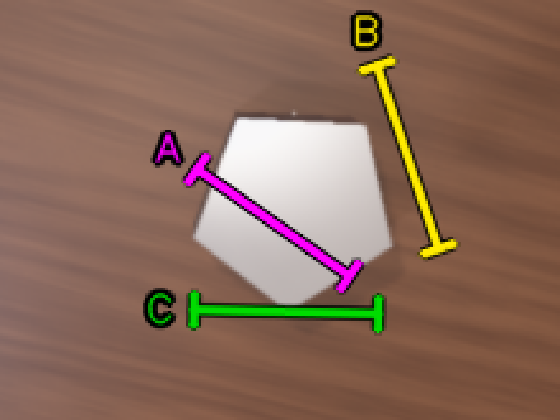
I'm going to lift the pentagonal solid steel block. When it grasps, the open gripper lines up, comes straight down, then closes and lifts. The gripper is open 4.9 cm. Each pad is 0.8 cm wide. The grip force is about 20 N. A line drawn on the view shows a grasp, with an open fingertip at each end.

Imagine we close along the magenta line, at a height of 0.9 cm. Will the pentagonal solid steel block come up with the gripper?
Yes.
